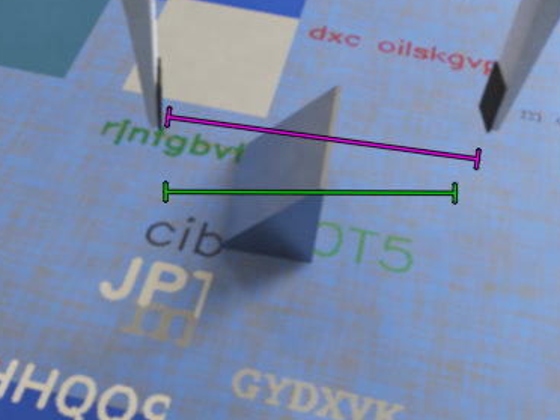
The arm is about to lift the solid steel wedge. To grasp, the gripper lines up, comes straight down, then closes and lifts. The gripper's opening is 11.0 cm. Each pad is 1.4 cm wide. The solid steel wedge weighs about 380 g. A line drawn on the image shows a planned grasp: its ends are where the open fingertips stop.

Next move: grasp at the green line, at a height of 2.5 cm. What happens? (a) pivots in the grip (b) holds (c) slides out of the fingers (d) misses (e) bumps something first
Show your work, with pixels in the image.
Open fingertips: (165, 191) and (454, 193)
Way in: clear.
The fingers overlap it by 1.7 cm from their tips.
Width at the pads: 1.9 cm
Once gripped, the pads press on it about 25° from head-on.
Weight: about 380 g
Center of mass: (292, 180), 1.7 cm horizontally from the middle of where it's gripped
That's more twist than the pads can resist.
Answer: a
